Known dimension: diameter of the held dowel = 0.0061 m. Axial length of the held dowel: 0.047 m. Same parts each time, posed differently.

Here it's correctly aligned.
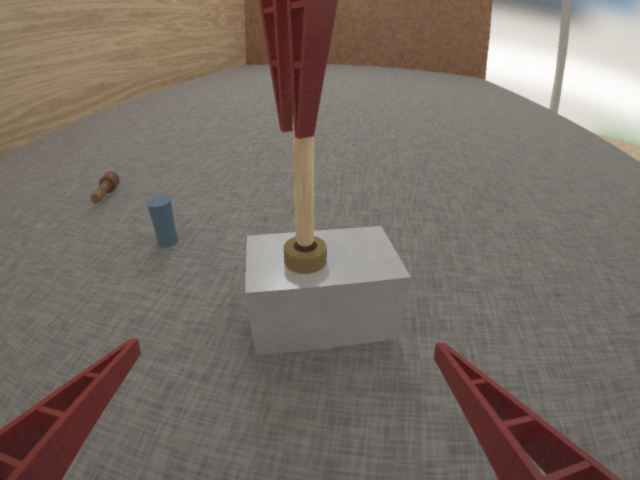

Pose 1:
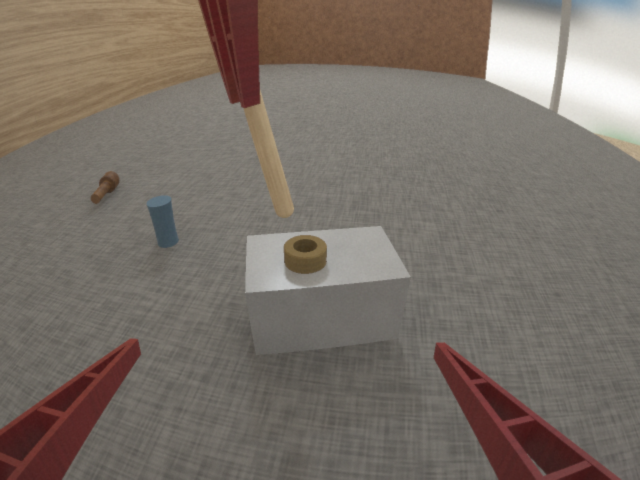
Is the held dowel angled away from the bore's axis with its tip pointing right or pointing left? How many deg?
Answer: right, 13.1°
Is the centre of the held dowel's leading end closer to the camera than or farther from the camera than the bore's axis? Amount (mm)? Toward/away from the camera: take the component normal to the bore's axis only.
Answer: farther, 1.3 mm
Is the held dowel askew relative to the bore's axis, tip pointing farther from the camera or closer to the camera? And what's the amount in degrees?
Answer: closer, 1.5°
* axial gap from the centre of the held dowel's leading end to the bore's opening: 10.5 mm

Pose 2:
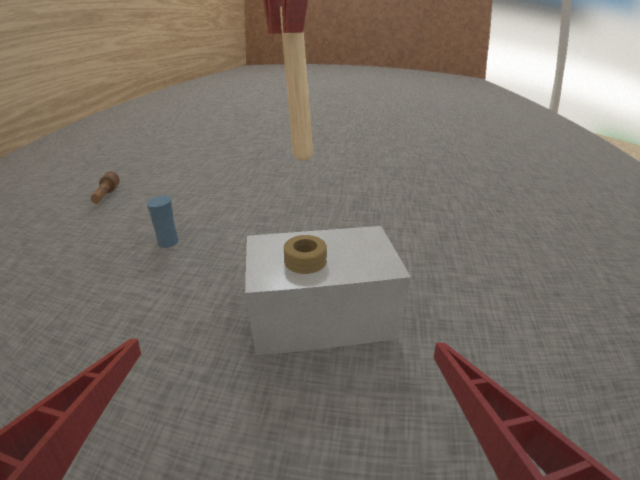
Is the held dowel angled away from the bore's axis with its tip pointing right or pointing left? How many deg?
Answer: right, 4.2°
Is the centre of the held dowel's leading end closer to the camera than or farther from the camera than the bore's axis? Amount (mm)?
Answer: farther, 1.9 mm
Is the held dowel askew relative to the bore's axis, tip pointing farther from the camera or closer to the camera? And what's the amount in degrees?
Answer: closer, 7.0°
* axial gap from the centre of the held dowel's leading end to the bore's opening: 29.3 mm

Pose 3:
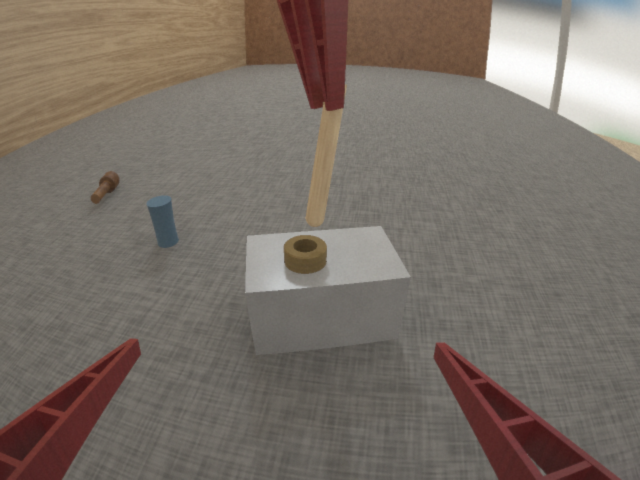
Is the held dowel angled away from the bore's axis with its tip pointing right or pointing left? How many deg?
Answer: left, 8.9°
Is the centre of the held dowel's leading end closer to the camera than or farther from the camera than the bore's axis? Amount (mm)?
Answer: farther, 1.8 mm
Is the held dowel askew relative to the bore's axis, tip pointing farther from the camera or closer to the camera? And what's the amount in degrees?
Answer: closer, 9.5°
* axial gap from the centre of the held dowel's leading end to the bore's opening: 6.4 mm
